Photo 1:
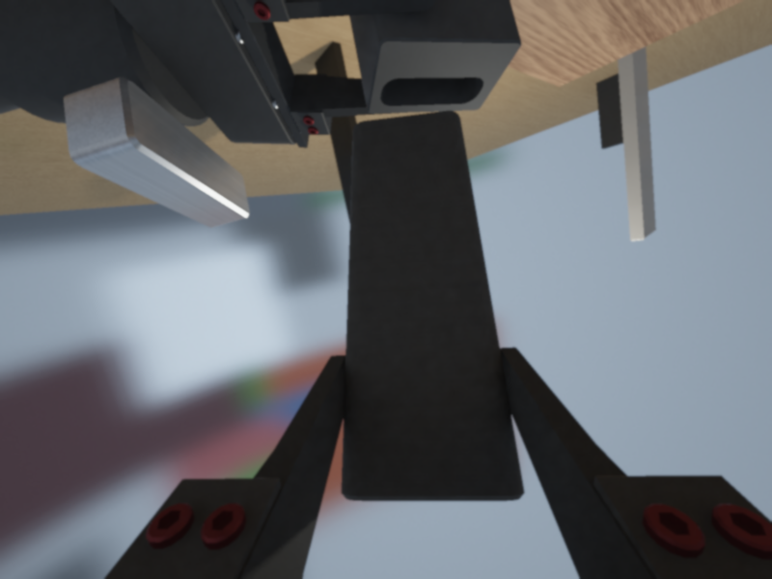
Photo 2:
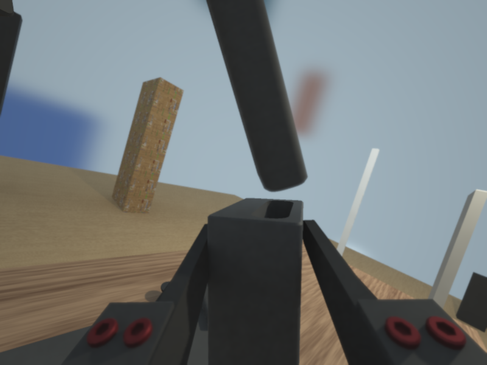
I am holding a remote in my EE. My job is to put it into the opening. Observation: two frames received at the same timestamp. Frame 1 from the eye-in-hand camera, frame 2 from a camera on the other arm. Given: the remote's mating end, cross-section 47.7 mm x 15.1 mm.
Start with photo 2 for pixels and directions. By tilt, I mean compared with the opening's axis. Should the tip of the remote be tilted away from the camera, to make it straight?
No
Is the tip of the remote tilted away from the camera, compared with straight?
Yes
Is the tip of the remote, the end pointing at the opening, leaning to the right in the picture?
Yes
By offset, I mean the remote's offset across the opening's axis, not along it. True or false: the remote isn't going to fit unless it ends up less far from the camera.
False
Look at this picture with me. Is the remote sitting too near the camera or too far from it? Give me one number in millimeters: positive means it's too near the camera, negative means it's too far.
+15.5 mm
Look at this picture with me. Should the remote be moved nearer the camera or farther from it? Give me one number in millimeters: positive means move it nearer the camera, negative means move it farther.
-15.5 mm
